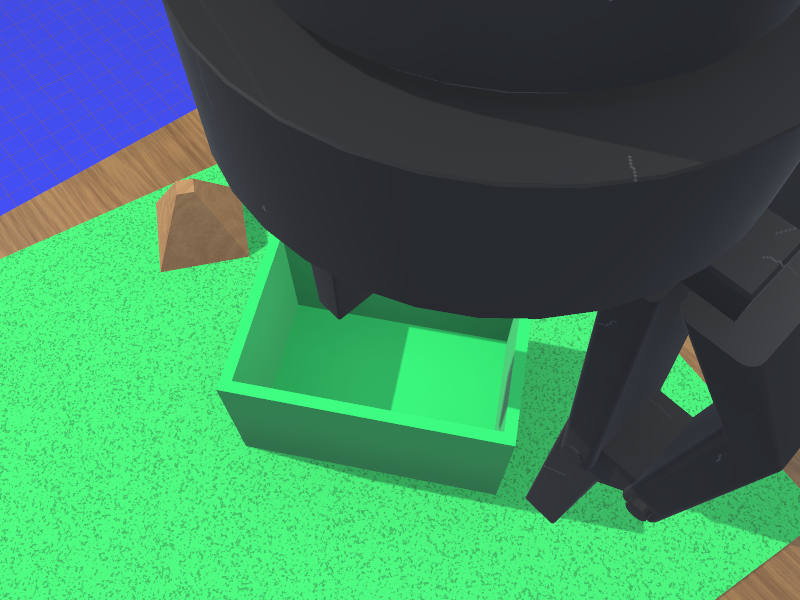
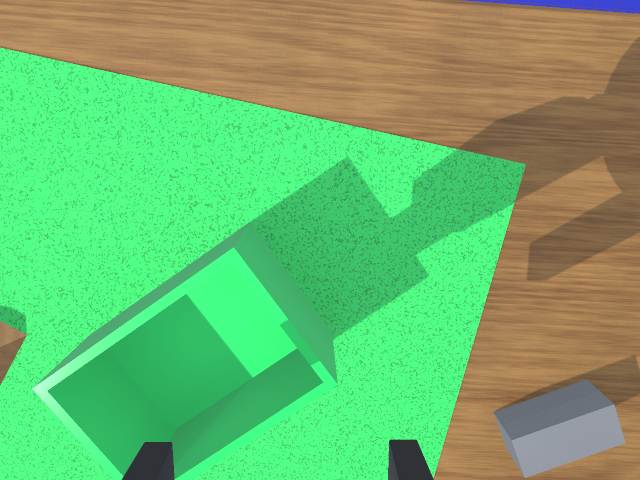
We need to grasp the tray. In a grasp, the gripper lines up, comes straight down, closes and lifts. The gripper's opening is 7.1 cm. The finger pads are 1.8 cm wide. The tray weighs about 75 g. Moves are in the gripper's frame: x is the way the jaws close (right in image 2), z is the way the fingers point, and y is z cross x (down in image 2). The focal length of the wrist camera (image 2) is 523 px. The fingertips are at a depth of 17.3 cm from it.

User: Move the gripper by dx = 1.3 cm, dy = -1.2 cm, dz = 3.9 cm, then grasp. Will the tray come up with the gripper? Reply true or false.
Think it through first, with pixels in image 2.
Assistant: Open fingertips: [229, 376] and [407, 374]
Their height above the table: 4.8 cm
Way in: clear.
The fingers overlap it by 0.6 cm from their tips.
Width at the pads: 1.5 cm
Once gripped, the pads press on it about 20° from head-on.
Weight: about 75 g
Center of mass: [202, 352], 5.1 cm horizontally from the middle of where it's gripped
The pads can hold that.
Answer: true

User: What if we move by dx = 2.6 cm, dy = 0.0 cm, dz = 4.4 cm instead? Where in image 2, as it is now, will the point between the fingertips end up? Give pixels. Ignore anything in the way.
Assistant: [349, 397]
